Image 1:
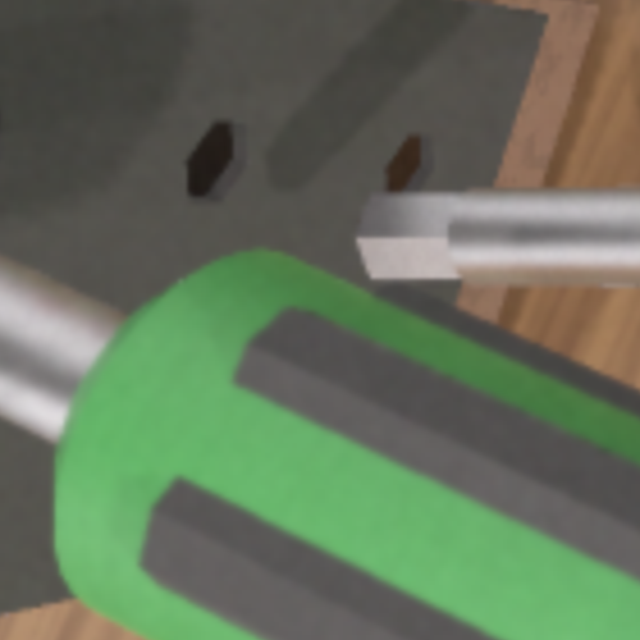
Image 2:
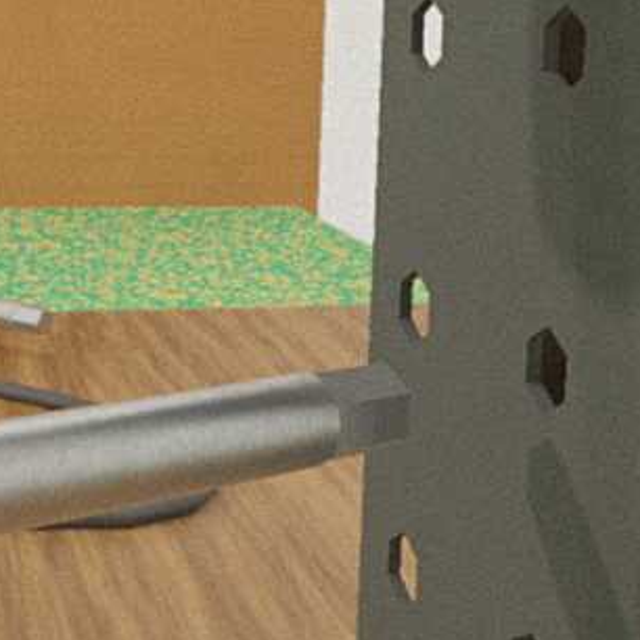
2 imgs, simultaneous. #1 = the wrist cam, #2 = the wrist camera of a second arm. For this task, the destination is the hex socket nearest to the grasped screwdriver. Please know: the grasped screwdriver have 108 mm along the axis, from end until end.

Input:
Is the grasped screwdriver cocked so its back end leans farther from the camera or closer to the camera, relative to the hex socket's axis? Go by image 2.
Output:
closer
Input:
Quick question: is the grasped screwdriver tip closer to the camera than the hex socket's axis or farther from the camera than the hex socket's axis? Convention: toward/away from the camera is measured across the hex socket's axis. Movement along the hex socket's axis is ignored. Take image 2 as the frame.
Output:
farther
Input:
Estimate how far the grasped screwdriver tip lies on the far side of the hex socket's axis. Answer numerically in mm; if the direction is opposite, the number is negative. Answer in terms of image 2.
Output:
1.4
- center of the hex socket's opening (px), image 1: (217, 162)
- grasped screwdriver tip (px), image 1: (379, 236)
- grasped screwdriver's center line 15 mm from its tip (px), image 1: (524, 236)
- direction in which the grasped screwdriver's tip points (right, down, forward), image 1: [-0.92, 0.00, 0.40]
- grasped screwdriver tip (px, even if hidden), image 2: (385, 405)
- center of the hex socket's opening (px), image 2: (545, 370)
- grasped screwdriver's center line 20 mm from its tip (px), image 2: (220, 436)
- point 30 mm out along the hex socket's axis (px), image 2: (257, 390)
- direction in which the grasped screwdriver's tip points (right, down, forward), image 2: [0.70, -0.03, 0.71]
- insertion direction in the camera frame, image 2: [0.91, -0.01, 0.41]
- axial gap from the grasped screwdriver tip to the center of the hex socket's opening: 16.8 mm
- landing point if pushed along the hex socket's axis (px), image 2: (540, 393)
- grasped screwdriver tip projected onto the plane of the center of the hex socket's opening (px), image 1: (232, 171)
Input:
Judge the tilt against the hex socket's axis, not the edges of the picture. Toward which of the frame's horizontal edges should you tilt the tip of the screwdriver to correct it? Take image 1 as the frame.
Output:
Toward the top edge
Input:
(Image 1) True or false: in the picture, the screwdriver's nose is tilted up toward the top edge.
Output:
False
